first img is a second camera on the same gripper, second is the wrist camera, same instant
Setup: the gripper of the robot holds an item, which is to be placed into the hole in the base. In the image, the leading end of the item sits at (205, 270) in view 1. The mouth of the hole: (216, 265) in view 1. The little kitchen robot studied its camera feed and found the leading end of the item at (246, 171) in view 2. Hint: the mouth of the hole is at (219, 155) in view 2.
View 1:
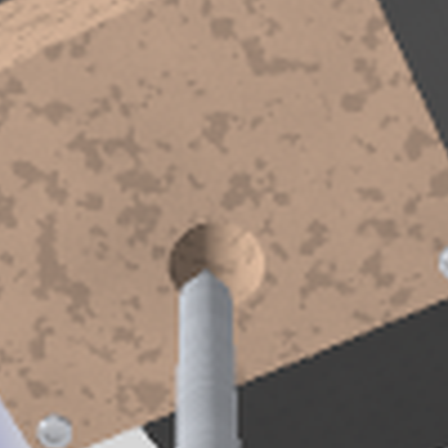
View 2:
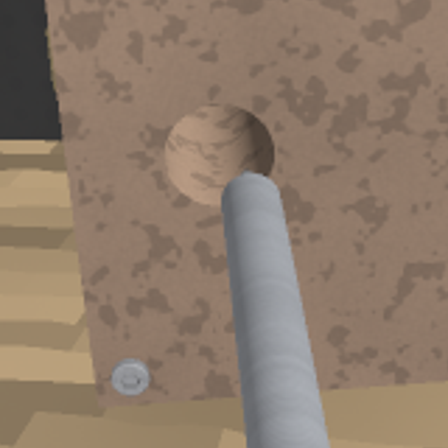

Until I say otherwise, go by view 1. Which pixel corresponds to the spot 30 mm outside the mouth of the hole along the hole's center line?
(219, 363)

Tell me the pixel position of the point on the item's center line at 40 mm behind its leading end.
(207, 415)

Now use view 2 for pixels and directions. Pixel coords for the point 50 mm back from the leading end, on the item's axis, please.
(276, 368)

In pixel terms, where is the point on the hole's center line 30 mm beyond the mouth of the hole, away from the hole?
(231, 253)

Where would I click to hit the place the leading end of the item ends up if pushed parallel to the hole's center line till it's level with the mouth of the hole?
(242, 151)

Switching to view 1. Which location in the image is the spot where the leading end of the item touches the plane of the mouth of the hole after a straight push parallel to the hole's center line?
(205, 249)

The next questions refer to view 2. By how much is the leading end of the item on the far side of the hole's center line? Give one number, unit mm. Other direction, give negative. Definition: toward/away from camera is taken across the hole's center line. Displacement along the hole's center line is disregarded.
0

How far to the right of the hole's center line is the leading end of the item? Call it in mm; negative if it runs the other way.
3

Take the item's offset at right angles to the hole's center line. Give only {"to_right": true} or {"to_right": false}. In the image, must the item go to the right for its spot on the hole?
{"to_right": false}
